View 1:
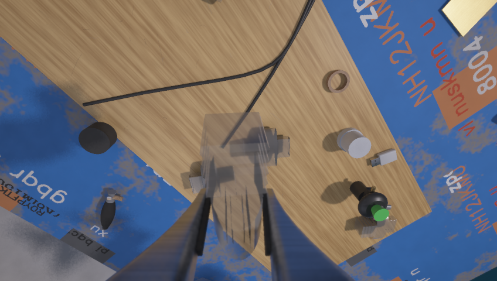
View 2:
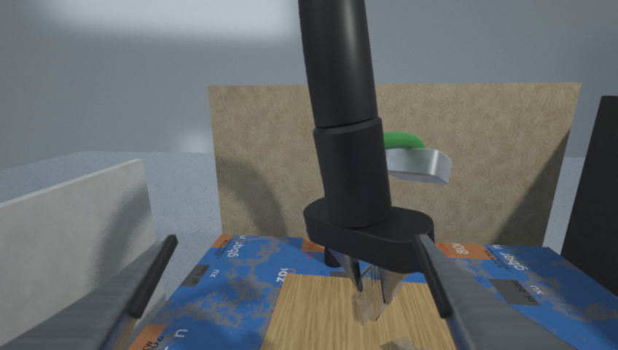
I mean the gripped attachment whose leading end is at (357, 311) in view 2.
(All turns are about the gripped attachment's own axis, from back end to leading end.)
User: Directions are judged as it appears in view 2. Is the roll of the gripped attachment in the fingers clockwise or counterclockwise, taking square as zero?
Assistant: clockwise
